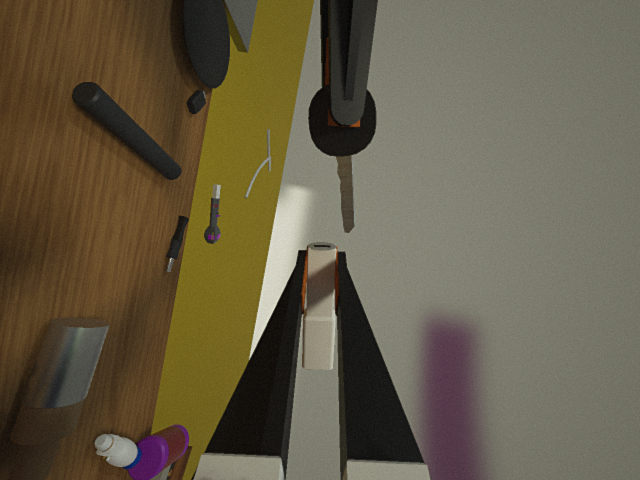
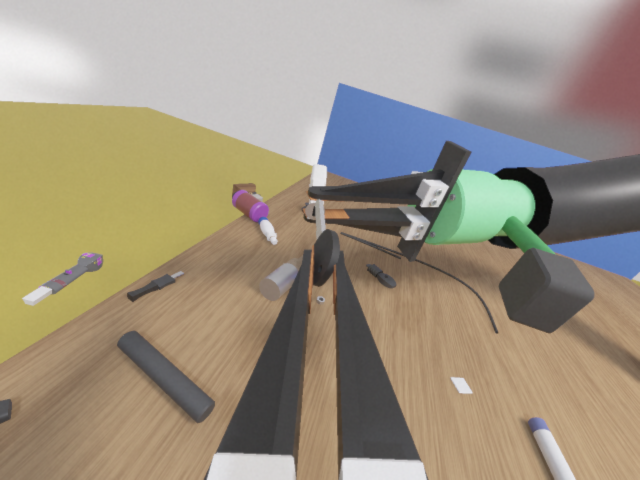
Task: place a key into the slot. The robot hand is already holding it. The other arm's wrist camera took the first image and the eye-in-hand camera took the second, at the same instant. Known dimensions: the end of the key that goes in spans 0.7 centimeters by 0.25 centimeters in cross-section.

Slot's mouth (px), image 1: x=322, y=246
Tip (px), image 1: x=347, y=231
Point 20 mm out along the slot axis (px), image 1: x=323, y=203
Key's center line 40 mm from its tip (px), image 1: x=342, y=138
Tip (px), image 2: x=317, y=201
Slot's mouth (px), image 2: x=315, y=211
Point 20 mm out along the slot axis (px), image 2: x=313, y=228
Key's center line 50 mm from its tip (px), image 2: x=322, y=263
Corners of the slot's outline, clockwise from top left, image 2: x=313, y=205, x=318, y=206, x=316, y=216, x=311, y=215
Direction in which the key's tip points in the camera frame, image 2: [-0.05, -0.69, 0.72]
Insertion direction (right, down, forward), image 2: [0.03, -0.58, 0.81]
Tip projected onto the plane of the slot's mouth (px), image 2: x=318, y=196
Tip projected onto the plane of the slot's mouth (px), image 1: x=346, y=247
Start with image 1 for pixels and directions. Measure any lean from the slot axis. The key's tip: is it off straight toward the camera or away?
Away, by 6°.
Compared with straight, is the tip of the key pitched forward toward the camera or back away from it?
The tip is pitched back away from the camera.
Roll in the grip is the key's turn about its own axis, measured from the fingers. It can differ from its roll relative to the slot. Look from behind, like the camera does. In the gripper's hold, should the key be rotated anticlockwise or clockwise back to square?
It should be rotated anticlockwise by 27 degrees.
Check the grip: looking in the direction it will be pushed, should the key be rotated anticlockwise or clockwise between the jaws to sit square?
It should be rotated anticlockwise between the jaws.
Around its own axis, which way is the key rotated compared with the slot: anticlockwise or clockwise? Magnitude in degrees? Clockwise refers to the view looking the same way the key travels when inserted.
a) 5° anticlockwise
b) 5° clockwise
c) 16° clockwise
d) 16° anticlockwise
c
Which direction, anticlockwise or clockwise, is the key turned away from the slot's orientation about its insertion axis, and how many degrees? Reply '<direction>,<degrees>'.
clockwise,16
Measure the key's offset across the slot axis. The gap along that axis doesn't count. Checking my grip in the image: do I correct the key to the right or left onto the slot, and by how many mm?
Left, 11 mm
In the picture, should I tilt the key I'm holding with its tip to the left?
Yes
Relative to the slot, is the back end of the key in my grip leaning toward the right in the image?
No
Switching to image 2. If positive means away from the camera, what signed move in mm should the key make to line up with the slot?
+11 mm
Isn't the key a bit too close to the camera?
Yes
